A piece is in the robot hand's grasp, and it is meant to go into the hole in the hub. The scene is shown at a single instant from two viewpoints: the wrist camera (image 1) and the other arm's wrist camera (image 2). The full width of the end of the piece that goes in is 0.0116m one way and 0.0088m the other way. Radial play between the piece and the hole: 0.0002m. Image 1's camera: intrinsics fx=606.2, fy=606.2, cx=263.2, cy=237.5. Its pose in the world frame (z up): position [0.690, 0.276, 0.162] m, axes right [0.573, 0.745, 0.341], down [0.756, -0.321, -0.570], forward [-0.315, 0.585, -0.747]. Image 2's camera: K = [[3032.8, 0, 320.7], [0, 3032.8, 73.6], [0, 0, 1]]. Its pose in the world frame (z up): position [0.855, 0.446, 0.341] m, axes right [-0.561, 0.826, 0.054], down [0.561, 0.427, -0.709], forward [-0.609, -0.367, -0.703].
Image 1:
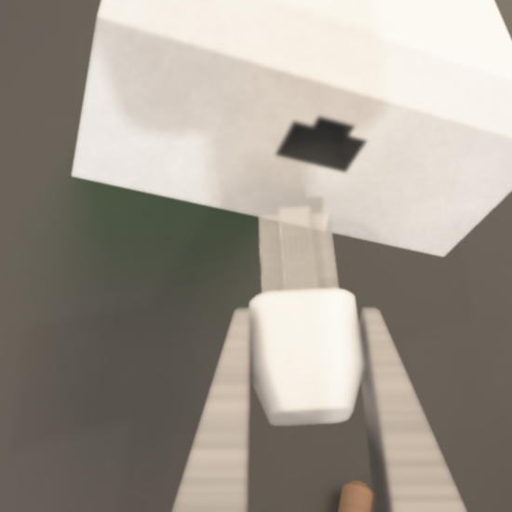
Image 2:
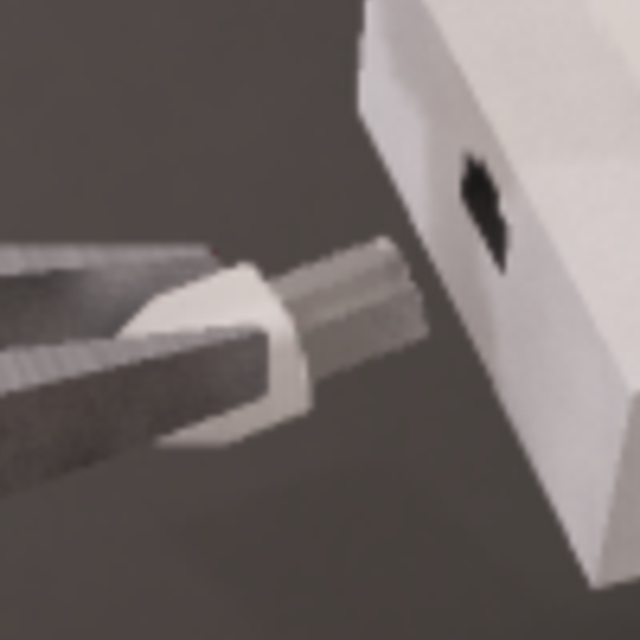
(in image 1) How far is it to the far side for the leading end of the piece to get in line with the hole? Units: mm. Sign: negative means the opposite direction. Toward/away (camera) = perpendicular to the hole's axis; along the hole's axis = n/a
-9.1

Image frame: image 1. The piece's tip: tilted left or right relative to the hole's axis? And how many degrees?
left, 1.4 degrees

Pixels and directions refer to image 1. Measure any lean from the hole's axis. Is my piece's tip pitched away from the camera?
No.

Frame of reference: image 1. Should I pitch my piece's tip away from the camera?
Yes.

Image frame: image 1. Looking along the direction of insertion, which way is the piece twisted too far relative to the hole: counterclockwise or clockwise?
counterclockwise

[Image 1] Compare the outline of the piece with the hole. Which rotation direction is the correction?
Clockwise
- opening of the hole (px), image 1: (320, 147)
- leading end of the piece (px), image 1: (293, 223)
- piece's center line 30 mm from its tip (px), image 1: (309, 402)
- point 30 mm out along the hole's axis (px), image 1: (336, 305)
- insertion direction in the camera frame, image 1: [-0.01, -0.80, 0.60]
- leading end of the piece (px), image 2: (404, 286)
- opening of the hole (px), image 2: (484, 212)
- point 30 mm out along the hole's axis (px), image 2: (222, 270)
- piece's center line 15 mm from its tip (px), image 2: (280, 334)
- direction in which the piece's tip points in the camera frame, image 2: [0.91, -0.34, 0.24]
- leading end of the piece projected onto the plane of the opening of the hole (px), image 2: (472, 270)
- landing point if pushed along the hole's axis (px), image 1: (291, 187)
